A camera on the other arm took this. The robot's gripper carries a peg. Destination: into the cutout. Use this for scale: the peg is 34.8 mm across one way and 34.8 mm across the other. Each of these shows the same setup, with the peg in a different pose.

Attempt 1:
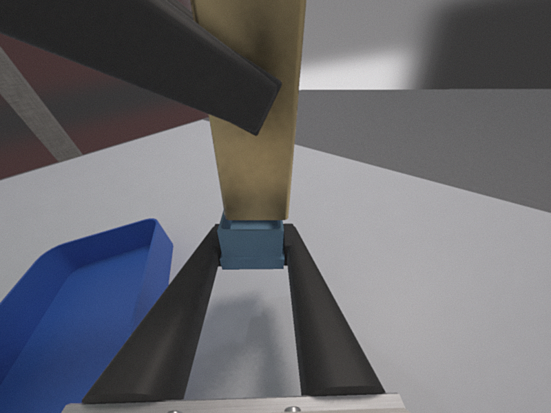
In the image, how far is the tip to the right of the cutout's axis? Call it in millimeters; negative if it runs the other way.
3.5

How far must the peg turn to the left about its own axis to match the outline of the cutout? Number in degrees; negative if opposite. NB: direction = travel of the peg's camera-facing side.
0

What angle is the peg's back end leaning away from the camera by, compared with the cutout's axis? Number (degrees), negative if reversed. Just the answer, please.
1

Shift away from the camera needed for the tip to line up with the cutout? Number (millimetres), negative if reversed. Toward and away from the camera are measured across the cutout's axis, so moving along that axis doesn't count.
3.6
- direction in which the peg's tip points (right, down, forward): [-0.02, 0.81, 0.59]

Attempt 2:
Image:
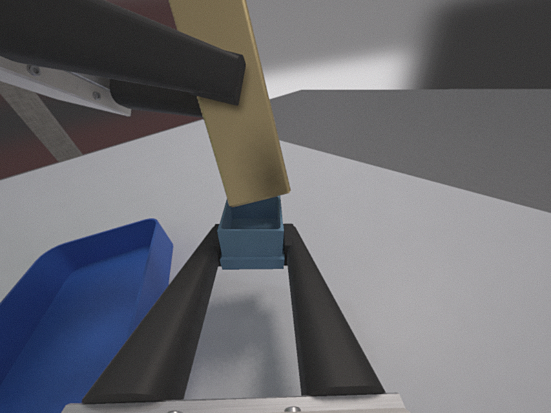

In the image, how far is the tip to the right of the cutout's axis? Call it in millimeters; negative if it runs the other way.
6.6

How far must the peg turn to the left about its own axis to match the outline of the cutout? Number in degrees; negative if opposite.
0

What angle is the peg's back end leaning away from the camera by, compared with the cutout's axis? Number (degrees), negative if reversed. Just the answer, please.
28
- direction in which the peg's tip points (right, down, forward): [0.24, 0.96, 0.17]

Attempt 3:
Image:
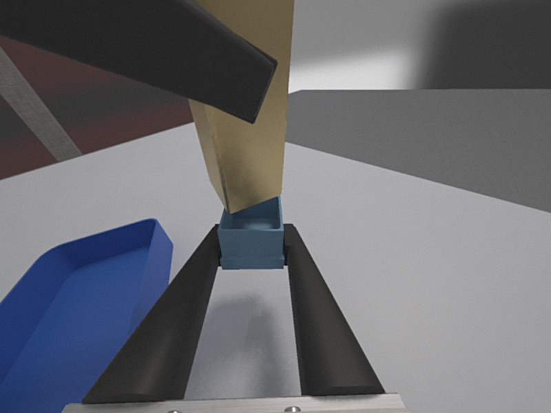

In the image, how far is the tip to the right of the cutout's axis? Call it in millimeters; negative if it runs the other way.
-3.9

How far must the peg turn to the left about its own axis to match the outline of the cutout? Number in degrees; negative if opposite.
29

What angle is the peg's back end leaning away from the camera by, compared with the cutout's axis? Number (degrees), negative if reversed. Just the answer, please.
-9

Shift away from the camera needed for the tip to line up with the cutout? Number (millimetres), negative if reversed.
-5.8
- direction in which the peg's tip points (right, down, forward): [-0.03, 0.69, 0.72]

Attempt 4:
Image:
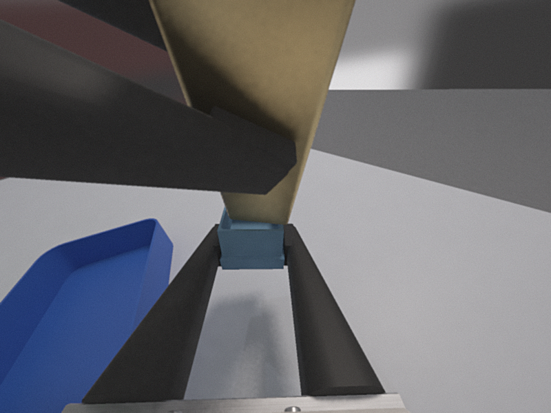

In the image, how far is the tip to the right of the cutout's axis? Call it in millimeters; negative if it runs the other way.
6.0

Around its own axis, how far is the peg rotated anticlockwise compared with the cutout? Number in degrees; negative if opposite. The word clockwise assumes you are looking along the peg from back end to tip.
-6

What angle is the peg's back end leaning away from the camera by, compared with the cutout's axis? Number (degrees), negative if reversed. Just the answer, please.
-26

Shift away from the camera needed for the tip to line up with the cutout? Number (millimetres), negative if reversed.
0.6
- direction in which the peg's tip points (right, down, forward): [-0.06, 0.45, 0.89]

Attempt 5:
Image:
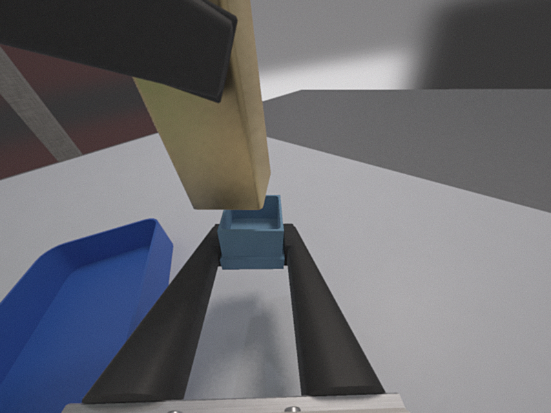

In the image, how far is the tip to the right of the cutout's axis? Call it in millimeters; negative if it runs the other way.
-8.8

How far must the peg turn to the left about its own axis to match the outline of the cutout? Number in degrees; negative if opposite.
-8

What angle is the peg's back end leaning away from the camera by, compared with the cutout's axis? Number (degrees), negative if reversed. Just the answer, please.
-2

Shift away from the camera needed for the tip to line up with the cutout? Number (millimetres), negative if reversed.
9.4
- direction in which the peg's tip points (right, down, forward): [0.09, 0.76, 0.64]
